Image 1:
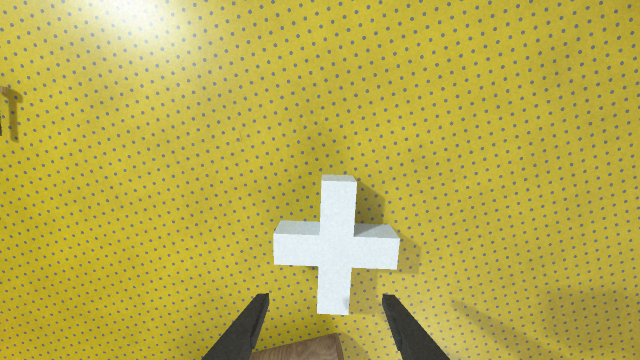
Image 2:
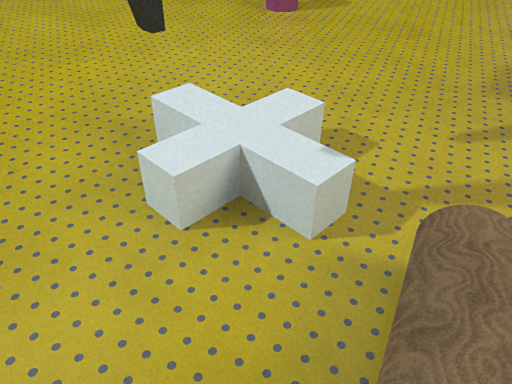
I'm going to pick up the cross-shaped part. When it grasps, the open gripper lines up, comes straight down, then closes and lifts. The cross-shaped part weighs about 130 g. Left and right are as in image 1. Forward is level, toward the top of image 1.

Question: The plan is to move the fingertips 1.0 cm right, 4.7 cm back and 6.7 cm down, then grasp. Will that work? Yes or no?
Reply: Yes
